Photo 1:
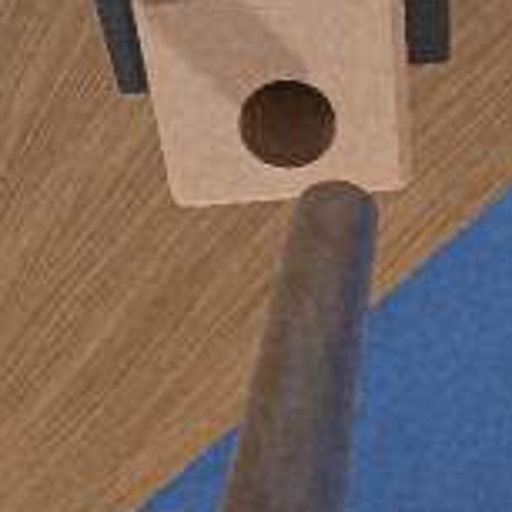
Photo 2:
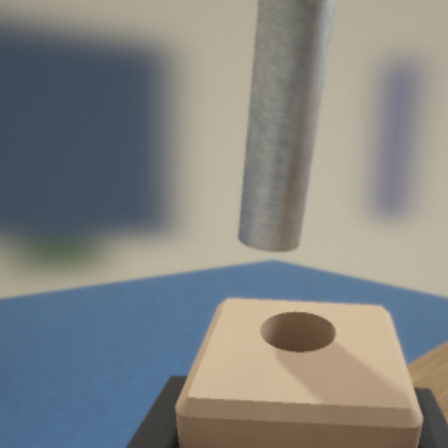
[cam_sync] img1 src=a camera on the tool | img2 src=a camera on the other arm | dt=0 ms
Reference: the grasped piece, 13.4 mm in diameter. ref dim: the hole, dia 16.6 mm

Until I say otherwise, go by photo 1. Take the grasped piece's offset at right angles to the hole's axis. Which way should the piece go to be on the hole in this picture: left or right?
left
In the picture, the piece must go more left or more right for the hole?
More left
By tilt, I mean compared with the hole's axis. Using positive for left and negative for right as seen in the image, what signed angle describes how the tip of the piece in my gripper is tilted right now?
-6°
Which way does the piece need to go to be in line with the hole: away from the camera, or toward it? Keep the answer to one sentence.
It needs to go toward the camera.
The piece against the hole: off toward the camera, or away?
away
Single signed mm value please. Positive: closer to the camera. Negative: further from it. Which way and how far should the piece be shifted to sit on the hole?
6.6
